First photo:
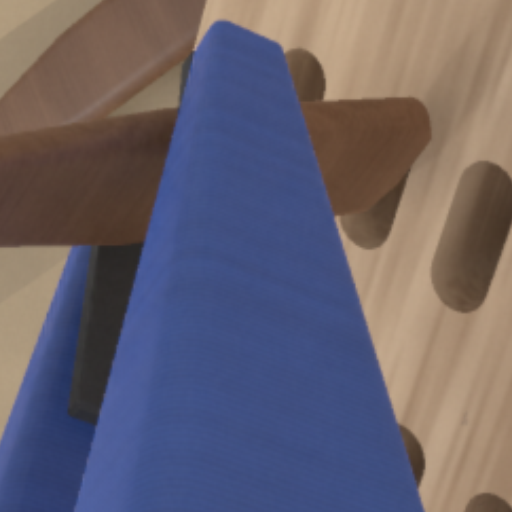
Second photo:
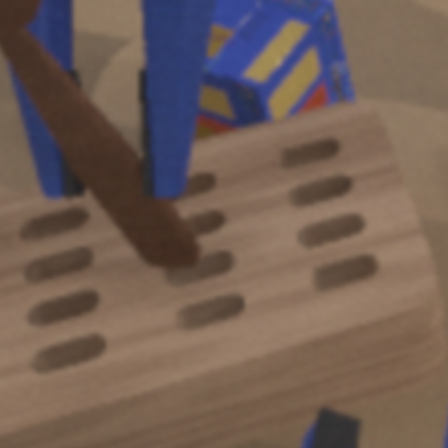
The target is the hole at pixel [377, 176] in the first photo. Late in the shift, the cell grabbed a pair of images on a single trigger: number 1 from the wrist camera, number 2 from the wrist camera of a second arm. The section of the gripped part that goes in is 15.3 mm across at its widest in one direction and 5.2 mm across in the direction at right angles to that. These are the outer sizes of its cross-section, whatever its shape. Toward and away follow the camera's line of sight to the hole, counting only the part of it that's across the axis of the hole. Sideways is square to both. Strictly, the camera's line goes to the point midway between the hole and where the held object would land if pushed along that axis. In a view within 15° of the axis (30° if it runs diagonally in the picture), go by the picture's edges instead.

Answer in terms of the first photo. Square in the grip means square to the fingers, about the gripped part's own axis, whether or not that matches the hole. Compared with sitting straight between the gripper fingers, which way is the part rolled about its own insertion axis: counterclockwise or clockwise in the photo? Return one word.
counterclockwise

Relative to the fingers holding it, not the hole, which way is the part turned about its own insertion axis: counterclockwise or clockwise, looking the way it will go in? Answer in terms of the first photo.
Counterclockwise

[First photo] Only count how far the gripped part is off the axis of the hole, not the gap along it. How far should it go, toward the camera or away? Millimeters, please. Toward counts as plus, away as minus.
-5.2 mm

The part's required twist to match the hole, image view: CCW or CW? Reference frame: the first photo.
CCW

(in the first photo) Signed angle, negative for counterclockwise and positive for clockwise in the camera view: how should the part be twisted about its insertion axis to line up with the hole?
-16°

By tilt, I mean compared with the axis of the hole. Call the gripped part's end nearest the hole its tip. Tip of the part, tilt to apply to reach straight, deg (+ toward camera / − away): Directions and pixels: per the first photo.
4°

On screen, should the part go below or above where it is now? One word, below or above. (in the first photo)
below

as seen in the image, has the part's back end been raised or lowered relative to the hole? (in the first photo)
it's been raised.

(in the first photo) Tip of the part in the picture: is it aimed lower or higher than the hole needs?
lower

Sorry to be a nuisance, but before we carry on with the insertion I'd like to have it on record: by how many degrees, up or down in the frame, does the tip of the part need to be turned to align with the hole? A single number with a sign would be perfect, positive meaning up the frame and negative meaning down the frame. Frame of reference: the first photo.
+6°
